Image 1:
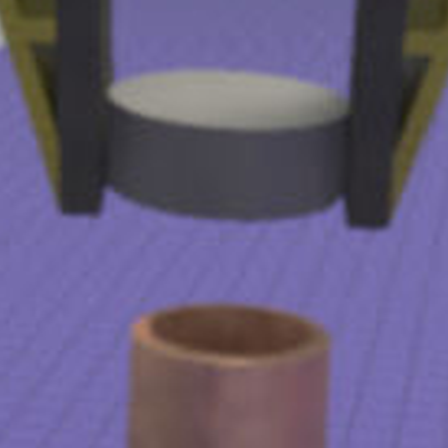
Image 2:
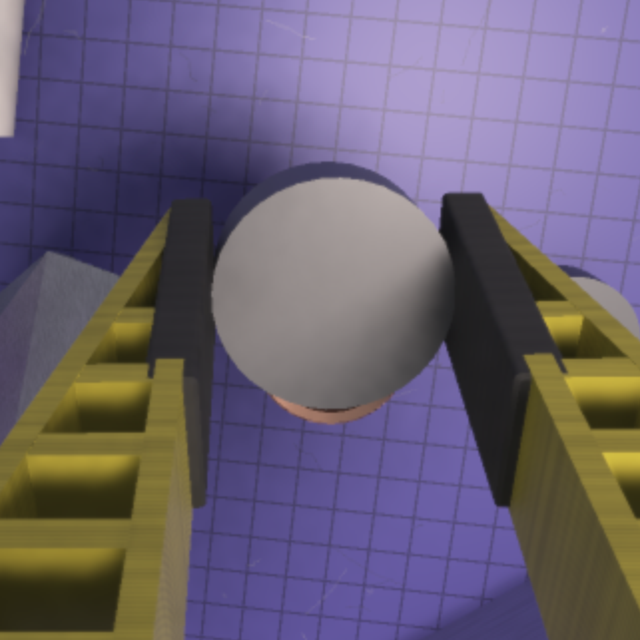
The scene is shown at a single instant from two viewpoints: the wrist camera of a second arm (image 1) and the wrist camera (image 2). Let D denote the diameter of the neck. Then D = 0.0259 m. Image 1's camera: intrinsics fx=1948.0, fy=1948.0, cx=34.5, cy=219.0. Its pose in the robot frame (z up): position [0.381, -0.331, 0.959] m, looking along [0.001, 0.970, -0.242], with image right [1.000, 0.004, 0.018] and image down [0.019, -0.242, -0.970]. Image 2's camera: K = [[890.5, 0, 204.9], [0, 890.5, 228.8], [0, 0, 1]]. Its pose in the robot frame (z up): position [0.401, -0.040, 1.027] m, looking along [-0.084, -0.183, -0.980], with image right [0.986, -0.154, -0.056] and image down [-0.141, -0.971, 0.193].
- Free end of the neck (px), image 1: (231, 329)
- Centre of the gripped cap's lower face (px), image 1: (223, 186)
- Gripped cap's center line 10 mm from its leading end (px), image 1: (228, 115)
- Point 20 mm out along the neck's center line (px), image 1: (237, 178)
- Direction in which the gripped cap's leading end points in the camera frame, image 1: [-0.04, 0.95, 0.30]
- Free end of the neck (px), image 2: (331, 352)
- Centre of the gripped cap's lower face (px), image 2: (323, 270)
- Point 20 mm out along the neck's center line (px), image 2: (342, 398)
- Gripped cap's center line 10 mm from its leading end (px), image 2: (331, 291)
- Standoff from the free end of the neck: 14.8 mm
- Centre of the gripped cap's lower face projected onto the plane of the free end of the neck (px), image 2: (317, 248)
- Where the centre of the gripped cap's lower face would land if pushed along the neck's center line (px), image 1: (219, 291)

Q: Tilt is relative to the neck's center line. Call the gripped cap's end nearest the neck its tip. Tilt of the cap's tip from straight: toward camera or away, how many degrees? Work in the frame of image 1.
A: Away, 3°

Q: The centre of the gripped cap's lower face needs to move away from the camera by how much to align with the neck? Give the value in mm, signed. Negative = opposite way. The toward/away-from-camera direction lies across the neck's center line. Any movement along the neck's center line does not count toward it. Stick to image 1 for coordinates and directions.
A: -17.8

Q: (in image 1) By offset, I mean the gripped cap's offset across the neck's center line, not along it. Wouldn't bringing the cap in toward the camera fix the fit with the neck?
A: Yes

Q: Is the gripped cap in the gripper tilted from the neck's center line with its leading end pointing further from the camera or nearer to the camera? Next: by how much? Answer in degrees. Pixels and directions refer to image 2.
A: Nearer, 3°

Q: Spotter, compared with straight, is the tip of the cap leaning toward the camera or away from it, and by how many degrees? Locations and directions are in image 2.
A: Toward the camera, 3°
